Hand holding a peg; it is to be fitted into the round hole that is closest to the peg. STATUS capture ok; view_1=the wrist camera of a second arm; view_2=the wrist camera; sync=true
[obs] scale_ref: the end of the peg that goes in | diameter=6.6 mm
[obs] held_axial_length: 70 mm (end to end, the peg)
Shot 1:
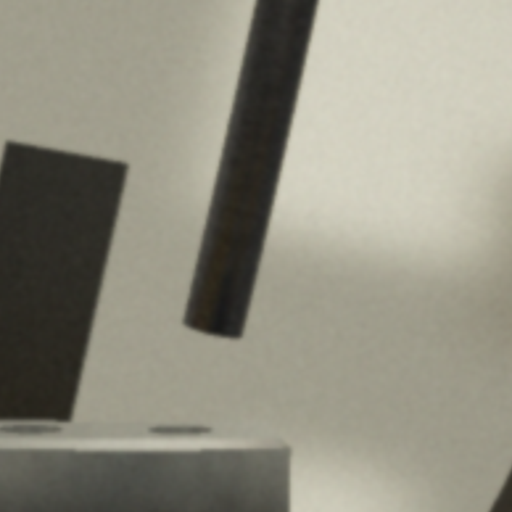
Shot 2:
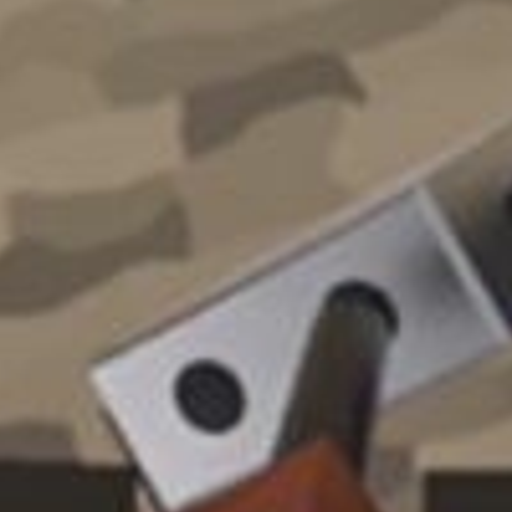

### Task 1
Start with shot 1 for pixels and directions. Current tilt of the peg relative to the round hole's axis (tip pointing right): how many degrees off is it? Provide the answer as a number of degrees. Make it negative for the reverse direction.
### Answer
-13

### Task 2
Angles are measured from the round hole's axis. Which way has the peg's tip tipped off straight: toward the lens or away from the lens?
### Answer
Away from the lens, by 9°.

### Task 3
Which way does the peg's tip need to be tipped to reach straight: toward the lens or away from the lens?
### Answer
Toward the lens, by 9°.

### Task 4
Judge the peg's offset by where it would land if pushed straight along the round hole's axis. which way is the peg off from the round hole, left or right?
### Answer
right

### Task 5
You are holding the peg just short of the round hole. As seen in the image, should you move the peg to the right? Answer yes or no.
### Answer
No
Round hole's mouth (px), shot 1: [180, 429]
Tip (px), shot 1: [212, 329]
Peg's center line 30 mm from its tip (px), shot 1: [275, 53]
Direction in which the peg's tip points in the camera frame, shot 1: [-0.22, 0.97, 0.08]
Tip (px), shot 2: [348, 341]
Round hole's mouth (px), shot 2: [358, 319]
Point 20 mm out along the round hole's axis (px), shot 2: [267, 390]
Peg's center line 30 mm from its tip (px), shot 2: [312, 490]
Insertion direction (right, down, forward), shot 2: [0.35, -0.02, 0.94]
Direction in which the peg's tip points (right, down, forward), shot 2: [0.08, -0.05, 1.00]
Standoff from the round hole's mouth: 10.8 mm
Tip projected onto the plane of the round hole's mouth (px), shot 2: [393, 305]
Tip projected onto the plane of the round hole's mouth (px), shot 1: [212, 430]
